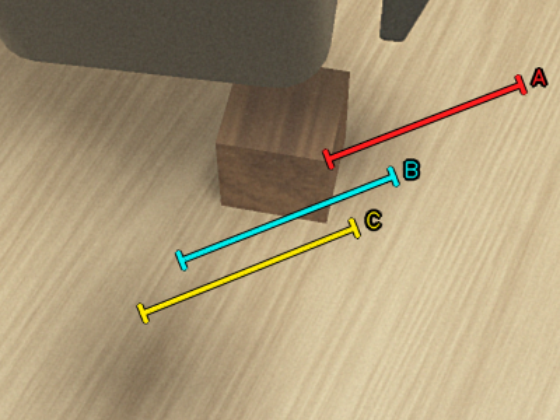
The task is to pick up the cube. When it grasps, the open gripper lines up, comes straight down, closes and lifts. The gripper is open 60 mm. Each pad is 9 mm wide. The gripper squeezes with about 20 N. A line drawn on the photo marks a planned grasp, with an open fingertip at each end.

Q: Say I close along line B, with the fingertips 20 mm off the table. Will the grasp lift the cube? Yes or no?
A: No
